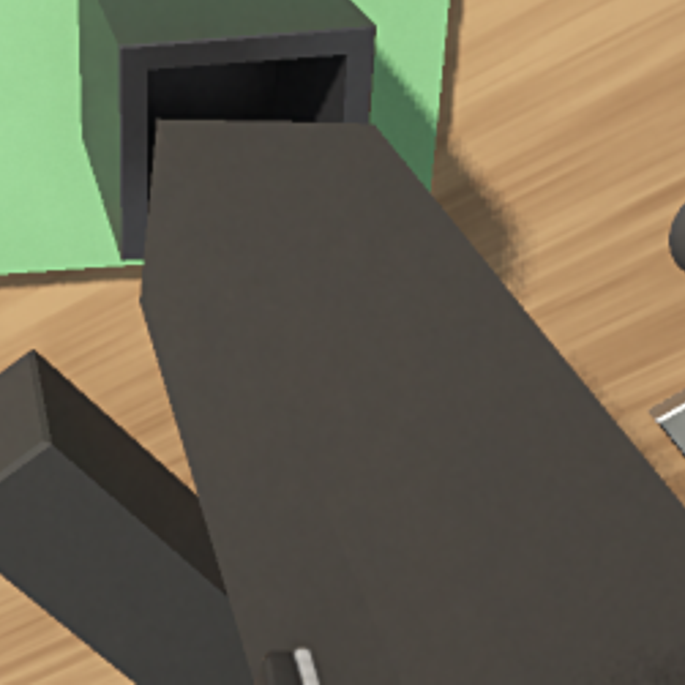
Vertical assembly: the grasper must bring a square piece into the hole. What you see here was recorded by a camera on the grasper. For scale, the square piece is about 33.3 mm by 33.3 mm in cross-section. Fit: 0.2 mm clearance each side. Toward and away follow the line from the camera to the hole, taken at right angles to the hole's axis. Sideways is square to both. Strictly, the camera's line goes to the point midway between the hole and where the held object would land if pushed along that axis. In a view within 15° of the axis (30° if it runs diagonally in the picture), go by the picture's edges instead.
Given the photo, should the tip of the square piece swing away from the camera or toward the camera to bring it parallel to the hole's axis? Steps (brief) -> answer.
If it were straight, the square piece would be seen about 35° from end-on
It's seen about 33° from end-on
Its tail end leans 35 - 33 = 2° toward the camera, so its tip points away from the camera
=> toward
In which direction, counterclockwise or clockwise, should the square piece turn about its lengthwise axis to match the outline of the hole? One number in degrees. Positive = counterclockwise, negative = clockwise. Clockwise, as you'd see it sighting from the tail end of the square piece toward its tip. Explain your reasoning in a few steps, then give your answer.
Across its tip, its midline runs from (154, 209) to (347, 214)
Matched to the hole, that would run from (153, 217) to (348, 206)
So it's rolled about 6° clockwise
=> 6
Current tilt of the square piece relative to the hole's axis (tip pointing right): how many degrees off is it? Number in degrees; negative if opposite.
0
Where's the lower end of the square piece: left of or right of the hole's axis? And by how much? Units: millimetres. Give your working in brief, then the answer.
Tip at (250, 212), hole at (244, 149)
Gap along the axis ≈ 19.0 mm
Pushed straight in, it lands at (220, 155)
Its miss has a component of 23.6 px left
Scale that way ≈ 5.84 px/mm
Offset = 23.6 / 5.84 = 4.0 mm
=> left, 4.0 mm
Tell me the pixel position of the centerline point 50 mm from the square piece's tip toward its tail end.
(354, 414)
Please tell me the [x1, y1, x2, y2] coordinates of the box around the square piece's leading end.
[145, 123, 362, 296]
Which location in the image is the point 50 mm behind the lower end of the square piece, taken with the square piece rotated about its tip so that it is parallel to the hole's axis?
(363, 423)
